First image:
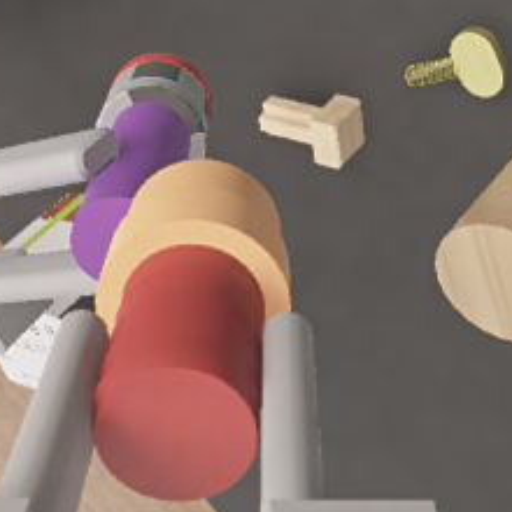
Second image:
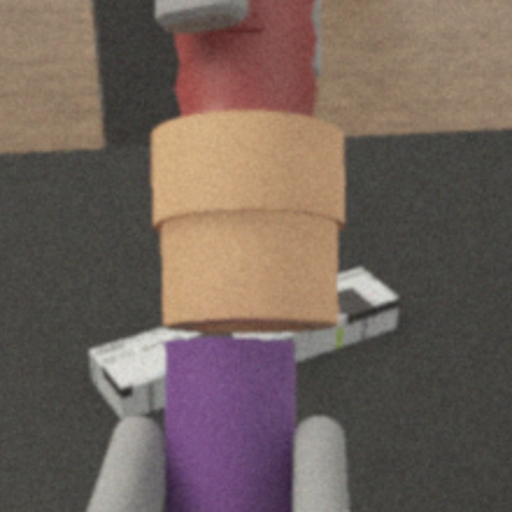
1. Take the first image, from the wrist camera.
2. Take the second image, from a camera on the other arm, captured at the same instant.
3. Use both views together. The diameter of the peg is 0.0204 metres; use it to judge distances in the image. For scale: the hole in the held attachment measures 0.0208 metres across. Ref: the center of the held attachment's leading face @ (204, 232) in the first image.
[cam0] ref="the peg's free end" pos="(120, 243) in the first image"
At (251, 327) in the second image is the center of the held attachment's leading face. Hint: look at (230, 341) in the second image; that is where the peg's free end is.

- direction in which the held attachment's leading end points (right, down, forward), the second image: [0.01, 1.00, 0.04]
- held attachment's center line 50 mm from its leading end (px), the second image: (246, 35)
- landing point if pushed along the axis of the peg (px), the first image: (205, 224)
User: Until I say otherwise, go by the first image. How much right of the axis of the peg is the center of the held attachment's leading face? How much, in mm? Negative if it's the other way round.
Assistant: +16
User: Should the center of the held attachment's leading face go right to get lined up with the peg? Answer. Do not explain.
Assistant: no
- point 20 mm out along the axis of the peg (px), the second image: (229, 212)
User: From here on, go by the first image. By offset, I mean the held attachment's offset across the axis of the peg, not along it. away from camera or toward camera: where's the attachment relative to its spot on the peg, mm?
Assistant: toward camera, 8 mm
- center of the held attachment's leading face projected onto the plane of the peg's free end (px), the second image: (251, 348)
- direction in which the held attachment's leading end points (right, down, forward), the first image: [-0.01, -0.49, 0.87]
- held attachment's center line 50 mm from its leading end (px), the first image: (185, 363)
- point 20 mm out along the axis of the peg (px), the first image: (107, 290)
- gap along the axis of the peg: 4 mm
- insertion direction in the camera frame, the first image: [-0.01, -0.51, 0.86]
